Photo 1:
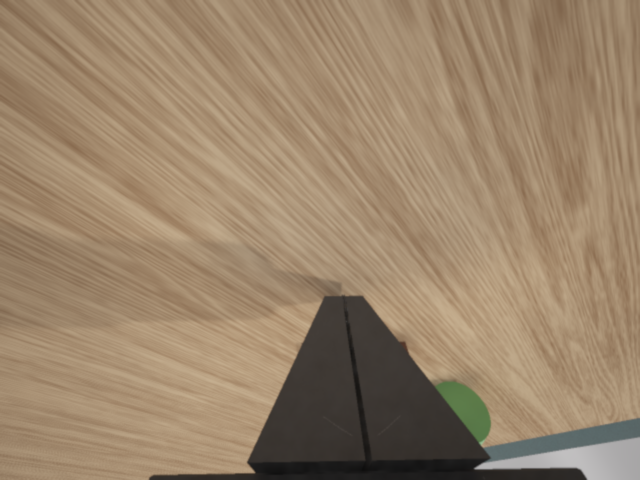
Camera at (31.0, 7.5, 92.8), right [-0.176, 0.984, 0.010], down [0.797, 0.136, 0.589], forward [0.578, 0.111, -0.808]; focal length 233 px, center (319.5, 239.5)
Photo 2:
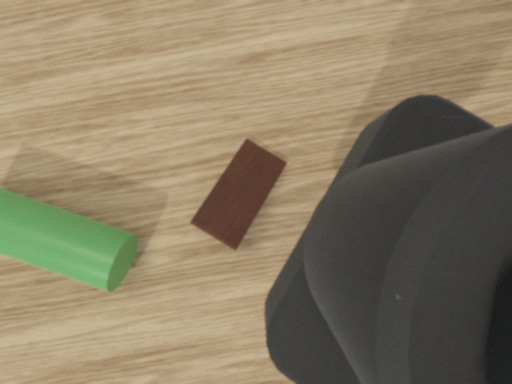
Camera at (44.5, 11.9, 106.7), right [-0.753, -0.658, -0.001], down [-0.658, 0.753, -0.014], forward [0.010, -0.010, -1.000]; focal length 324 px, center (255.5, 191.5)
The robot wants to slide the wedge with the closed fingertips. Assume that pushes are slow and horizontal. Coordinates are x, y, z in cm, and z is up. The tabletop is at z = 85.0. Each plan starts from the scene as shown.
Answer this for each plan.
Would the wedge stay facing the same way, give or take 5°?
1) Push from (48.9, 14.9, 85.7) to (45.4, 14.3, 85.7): No.
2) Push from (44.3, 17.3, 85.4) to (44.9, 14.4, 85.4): Yes.
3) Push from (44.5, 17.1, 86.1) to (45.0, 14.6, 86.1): Yes.
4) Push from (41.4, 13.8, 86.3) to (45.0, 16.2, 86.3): No.
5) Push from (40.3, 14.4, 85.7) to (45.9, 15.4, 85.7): No.
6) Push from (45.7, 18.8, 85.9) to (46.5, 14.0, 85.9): No.
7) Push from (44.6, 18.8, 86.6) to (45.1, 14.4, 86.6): Yes.
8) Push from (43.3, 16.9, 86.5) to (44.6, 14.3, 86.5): Yes.
